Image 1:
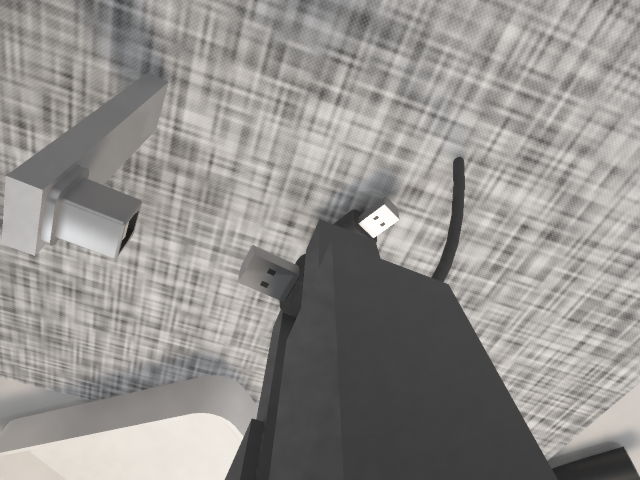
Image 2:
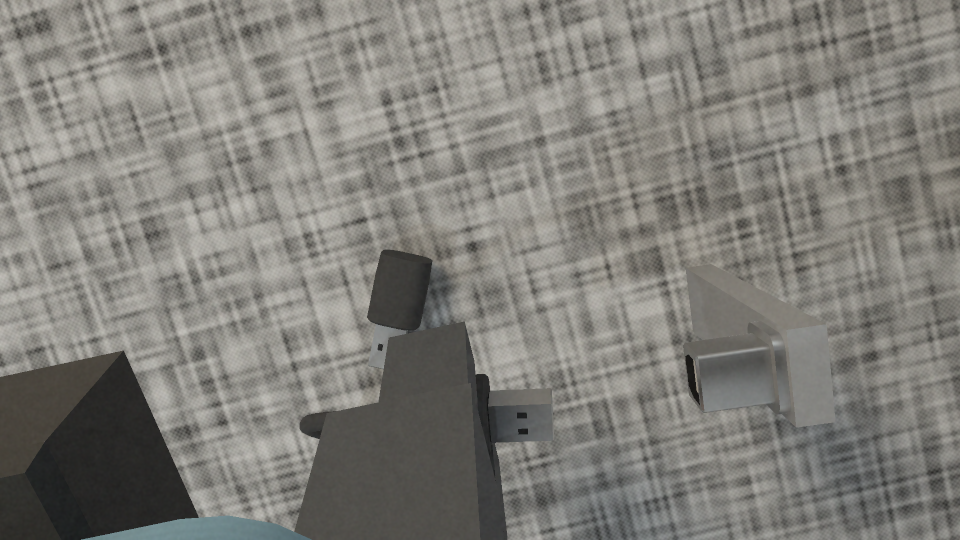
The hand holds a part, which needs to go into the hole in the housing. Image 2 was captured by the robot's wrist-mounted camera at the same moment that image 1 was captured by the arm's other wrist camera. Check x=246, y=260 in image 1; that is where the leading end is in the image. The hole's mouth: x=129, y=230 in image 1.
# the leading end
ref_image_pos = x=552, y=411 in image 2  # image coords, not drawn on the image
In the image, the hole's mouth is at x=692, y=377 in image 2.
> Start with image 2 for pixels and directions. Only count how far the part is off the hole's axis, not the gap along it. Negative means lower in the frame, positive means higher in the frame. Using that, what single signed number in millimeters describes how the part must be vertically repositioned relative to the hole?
+2.6 mm
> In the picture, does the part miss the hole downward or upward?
It misses downward in the picture.
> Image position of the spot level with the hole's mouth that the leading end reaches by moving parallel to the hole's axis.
x=692, y=391
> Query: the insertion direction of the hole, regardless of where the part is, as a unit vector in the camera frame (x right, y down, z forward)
[0.99, -0.15, -0.05]
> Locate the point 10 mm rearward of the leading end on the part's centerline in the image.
x=499, y=413
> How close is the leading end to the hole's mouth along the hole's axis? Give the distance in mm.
26.2 mm
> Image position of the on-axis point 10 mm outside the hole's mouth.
x=637, y=385
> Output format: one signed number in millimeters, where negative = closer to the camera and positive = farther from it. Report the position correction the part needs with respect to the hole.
-2.1
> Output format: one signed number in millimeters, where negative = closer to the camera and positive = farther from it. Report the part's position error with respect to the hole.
2.1
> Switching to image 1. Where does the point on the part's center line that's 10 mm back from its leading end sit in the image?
x=284, y=278
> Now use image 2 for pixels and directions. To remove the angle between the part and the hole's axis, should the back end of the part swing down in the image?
Yes
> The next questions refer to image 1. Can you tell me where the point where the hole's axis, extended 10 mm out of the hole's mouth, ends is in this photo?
x=173, y=247
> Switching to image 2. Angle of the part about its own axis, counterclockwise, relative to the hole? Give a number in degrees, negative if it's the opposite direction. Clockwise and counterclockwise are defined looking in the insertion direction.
-14
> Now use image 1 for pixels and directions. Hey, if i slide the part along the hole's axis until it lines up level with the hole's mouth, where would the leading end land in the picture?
x=134, y=216
